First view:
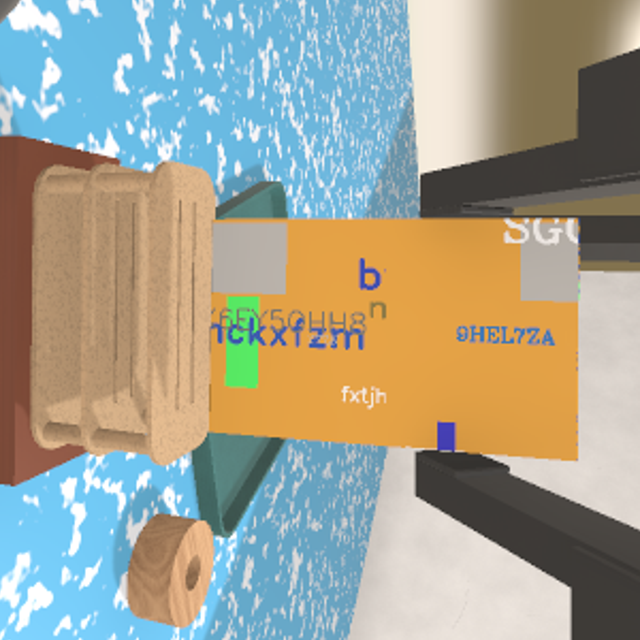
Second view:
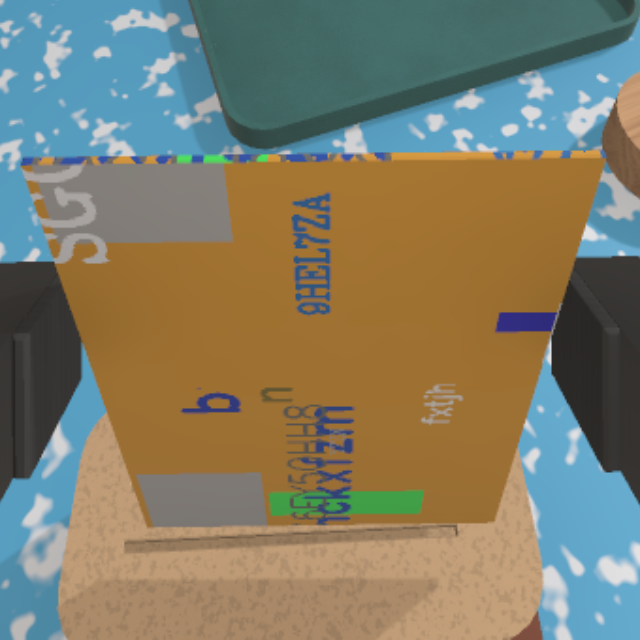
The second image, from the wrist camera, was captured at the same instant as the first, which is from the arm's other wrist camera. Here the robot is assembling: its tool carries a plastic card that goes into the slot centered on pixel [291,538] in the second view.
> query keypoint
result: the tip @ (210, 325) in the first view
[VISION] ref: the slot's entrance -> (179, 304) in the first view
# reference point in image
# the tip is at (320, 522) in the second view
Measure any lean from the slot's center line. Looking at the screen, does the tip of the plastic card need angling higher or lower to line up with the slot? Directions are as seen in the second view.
Higher

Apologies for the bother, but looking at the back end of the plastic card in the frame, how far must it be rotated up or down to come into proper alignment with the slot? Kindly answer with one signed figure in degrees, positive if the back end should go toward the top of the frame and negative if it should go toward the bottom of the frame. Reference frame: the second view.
-7°

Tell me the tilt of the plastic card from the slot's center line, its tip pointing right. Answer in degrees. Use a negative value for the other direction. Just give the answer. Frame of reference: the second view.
1

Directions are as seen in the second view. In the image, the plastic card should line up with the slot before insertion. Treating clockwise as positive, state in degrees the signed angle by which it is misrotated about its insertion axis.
+2°

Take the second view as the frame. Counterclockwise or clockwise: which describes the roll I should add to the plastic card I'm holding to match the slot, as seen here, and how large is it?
Counterclockwise, 2°.

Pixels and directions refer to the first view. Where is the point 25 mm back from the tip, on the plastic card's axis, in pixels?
(307, 328)

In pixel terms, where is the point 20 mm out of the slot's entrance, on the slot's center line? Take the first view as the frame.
(250, 308)

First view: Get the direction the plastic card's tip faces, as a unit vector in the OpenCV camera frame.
[-0.97, -0.01, 0.25]

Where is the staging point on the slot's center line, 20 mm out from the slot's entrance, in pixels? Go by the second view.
(287, 506)

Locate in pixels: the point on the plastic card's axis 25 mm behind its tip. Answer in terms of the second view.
(319, 450)

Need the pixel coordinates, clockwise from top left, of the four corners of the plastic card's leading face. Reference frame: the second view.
(157, 521), (483, 516), (485, 523), (156, 528)

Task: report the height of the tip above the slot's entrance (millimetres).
9.1 mm

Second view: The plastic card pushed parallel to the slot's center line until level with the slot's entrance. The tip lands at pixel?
(320, 535)

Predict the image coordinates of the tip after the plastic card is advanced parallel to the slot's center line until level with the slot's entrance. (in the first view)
(179, 323)
